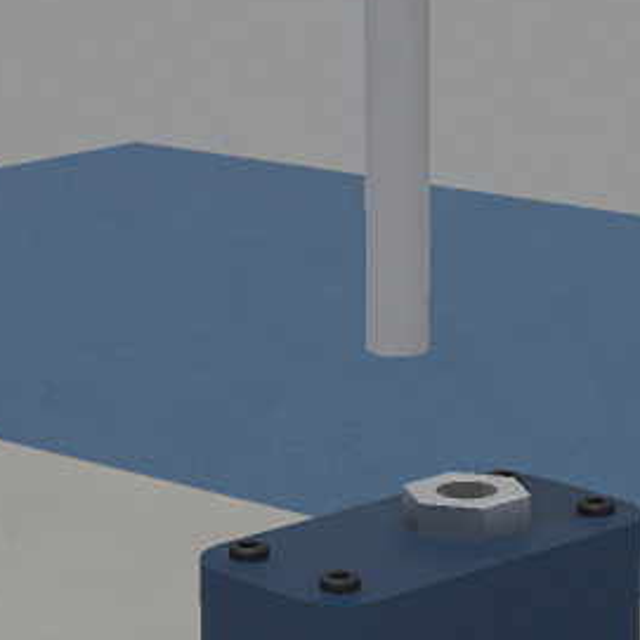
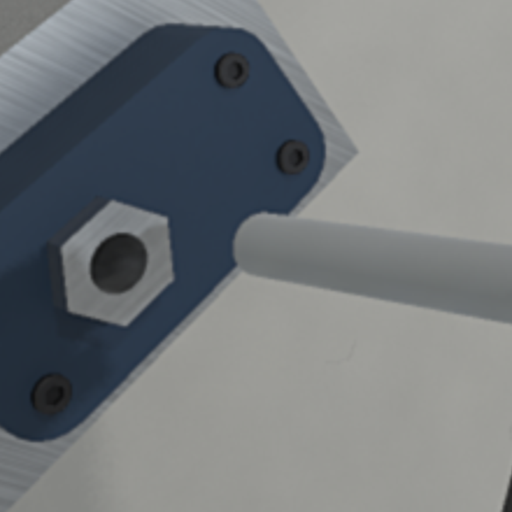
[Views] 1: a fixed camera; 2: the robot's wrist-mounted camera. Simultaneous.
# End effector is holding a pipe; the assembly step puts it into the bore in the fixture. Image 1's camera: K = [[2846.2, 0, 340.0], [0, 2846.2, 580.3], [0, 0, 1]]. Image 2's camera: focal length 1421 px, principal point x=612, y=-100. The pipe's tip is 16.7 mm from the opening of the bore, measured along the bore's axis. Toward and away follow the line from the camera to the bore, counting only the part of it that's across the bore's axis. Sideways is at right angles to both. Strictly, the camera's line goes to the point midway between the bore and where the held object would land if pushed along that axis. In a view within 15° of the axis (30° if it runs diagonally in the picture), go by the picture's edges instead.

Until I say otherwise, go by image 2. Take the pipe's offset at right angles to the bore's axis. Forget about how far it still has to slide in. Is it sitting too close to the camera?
No

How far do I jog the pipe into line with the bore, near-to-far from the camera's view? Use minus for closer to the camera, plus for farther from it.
-5.8 mm

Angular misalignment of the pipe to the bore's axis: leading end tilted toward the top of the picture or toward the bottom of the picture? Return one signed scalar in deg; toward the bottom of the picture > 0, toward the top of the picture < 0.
+3

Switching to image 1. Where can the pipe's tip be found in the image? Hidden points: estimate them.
x=397, y=347

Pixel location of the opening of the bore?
x=466, y=490

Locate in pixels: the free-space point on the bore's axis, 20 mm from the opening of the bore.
x=467, y=306

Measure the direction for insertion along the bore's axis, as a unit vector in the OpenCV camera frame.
[0.01, 0.95, 0.32]

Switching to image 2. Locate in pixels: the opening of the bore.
x=119, y=263

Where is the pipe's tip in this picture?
x=261, y=244

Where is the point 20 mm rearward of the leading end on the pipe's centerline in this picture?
x=371, y=262

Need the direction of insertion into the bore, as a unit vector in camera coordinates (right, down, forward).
[-0.70, 0.03, 0.71]

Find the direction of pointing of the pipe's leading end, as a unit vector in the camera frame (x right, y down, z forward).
[-0.71, 0.09, 0.70]

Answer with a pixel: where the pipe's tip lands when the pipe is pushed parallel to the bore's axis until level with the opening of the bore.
x=184, y=223

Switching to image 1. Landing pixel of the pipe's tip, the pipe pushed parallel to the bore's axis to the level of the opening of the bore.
x=398, y=501

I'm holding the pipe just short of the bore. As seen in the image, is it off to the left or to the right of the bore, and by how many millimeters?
To the left, 7.3 mm

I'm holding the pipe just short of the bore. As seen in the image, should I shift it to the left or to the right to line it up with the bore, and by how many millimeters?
To the right, 7.3 mm
